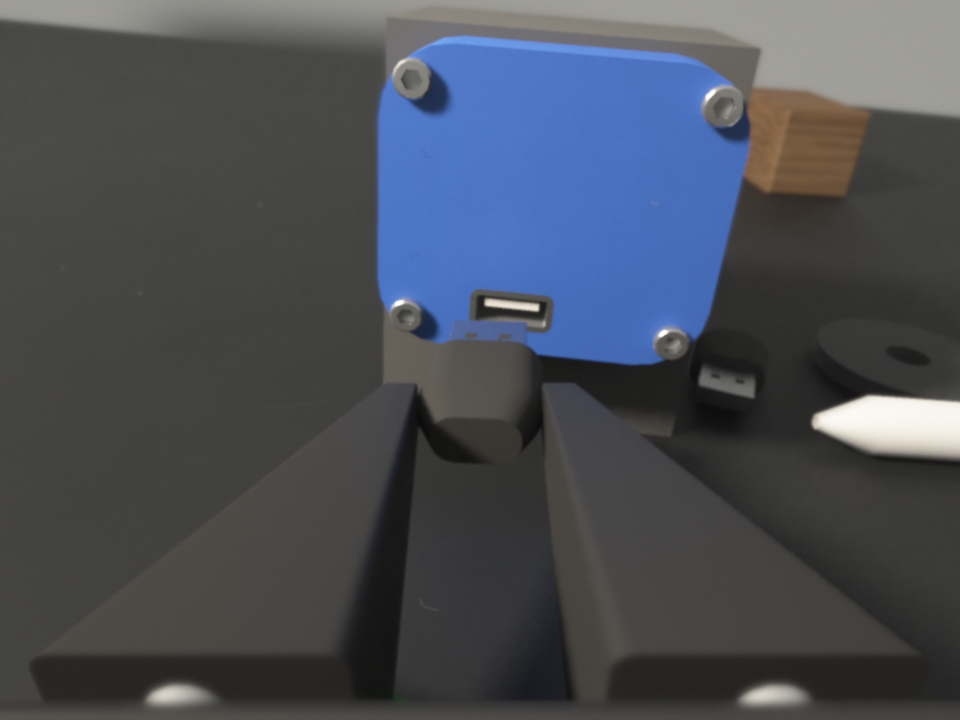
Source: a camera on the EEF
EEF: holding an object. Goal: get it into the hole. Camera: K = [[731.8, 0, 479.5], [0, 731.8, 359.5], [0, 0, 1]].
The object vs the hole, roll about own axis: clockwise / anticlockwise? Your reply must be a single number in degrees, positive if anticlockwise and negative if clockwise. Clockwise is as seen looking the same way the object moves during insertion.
4
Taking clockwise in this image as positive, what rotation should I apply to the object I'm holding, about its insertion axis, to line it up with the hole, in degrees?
+4°
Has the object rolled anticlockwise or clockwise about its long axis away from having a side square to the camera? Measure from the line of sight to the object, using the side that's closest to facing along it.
anticlockwise
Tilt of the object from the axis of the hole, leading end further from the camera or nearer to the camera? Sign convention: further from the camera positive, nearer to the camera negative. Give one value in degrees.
0
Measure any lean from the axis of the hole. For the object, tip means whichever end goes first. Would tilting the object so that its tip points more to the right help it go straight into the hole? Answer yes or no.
yes
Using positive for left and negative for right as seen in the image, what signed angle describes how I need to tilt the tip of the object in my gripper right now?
-2°
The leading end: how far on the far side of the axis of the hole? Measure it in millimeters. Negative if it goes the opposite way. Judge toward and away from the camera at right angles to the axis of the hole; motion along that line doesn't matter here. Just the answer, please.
-0.5
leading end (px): (490, 332)
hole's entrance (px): (511, 311)
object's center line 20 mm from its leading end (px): (481, 396)
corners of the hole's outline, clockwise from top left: (476, 294), (548, 301), (544, 327), (474, 320)
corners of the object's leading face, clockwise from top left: (453, 319), (527, 321), (526, 346), (454, 343)
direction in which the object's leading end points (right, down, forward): [0.07, -0.48, 0.88]
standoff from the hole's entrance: 11.1 mm
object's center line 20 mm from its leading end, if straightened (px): (477, 394)
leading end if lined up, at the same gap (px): (506, 338)
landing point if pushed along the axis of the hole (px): (495, 305)
